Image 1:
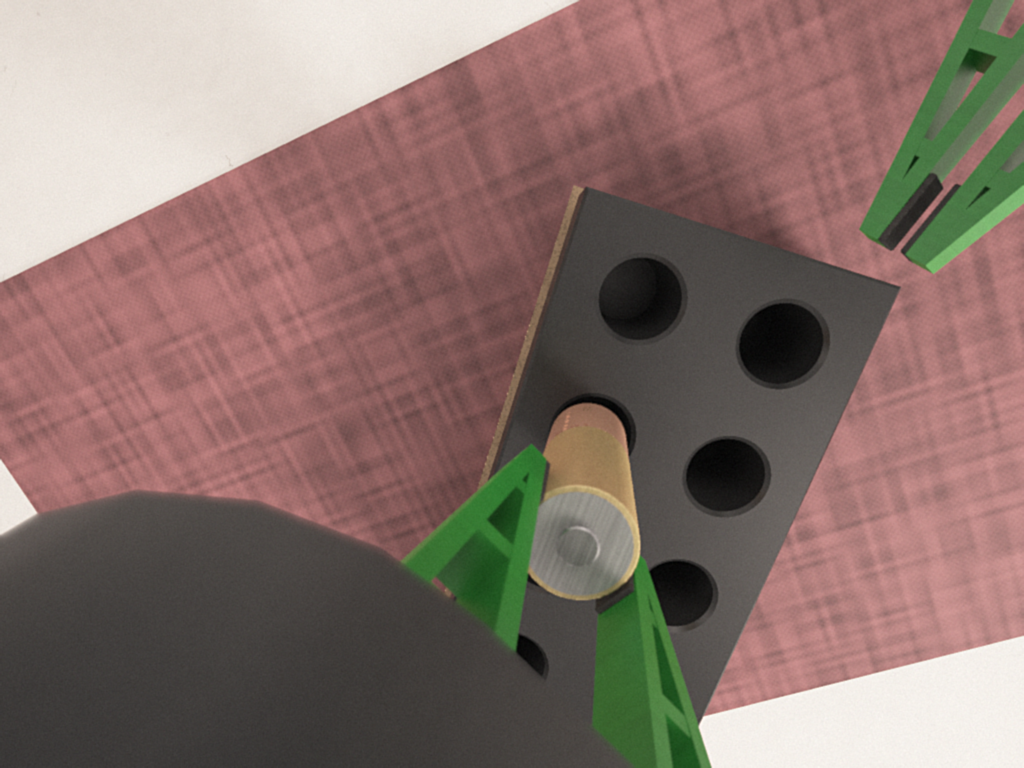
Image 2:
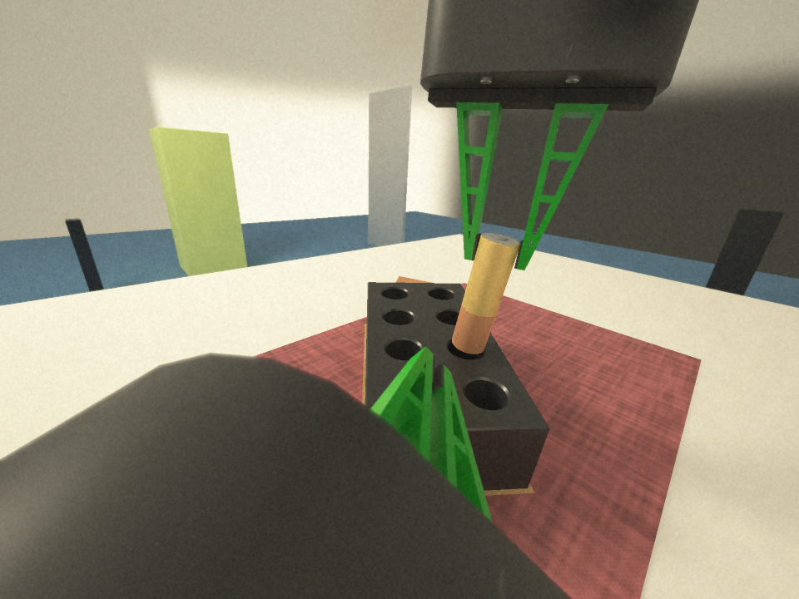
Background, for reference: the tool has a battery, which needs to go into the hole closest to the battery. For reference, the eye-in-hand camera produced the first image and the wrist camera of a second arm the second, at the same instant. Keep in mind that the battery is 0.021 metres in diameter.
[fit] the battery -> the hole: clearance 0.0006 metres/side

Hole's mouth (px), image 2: (466, 347)
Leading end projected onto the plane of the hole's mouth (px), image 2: (467, 346)
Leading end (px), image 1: (587, 439)
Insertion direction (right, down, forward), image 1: [0.06, -0.24, 0.97]
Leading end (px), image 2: (467, 344)

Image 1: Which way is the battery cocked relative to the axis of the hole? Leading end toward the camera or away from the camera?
Away

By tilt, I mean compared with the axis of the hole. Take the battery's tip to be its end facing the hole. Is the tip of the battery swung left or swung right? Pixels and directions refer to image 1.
It's swung right.

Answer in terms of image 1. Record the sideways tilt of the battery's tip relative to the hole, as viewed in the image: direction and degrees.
Right, 3.8°
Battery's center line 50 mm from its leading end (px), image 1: (581, 503)
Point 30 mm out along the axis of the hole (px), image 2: (473, 306)
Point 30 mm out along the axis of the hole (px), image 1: (600, 475)
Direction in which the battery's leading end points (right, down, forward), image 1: [0.14, -0.17, 0.98]
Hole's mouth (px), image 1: (592, 435)

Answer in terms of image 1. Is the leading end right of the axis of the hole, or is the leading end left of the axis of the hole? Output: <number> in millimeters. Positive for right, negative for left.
-1.5

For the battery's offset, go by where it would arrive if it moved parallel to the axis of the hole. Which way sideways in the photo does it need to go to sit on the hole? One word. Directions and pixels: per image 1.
right
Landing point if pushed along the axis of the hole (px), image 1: (587, 437)
